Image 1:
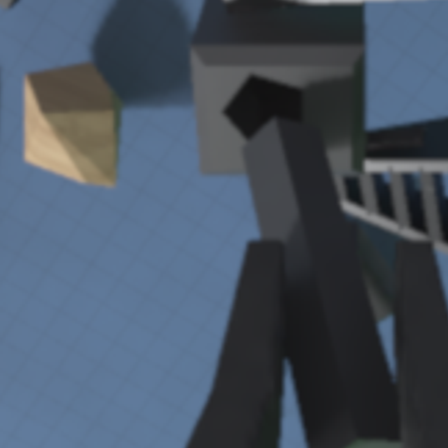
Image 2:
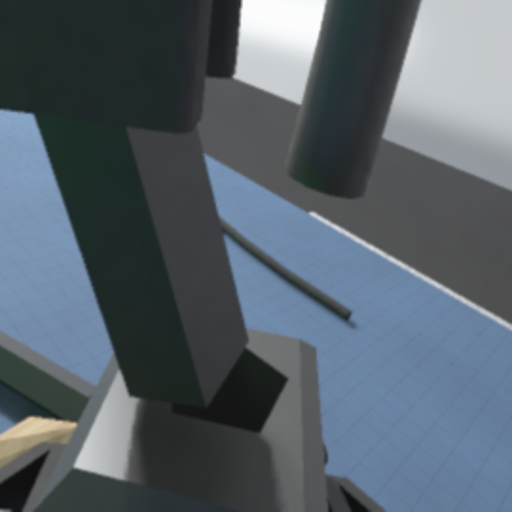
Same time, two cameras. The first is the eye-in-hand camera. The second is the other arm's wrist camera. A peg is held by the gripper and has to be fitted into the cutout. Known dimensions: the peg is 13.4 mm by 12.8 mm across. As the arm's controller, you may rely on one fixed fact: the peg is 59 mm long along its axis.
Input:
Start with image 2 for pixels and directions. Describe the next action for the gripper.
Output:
Swing the peg's tail end 16 degrees right and 11 degrees to the far side, pivoting on its tip. Turn it 8 degrees counterclockwise, as seen from its tail end. Shift the peg 4.5 mm right and 2.4 mm to the far side. Then push it straight in.
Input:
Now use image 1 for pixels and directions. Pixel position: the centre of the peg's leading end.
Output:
[282, 146]
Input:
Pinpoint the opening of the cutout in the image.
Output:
[266, 111]
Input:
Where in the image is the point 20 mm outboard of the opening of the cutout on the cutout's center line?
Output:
[258, 173]
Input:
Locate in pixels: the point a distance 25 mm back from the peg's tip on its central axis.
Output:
[312, 261]
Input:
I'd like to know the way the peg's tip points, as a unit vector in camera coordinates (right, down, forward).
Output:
[-0.22, -0.69, 0.69]
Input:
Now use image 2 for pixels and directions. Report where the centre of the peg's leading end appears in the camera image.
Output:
[184, 352]
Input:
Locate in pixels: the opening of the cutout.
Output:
[223, 379]
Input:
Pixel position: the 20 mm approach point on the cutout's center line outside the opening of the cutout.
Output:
[240, 210]
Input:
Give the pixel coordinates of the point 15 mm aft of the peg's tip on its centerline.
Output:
[150, 235]
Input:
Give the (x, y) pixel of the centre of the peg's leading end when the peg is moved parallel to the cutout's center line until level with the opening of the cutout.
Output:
[181, 389]
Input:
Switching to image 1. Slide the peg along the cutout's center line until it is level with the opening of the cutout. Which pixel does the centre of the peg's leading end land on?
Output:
[283, 133]
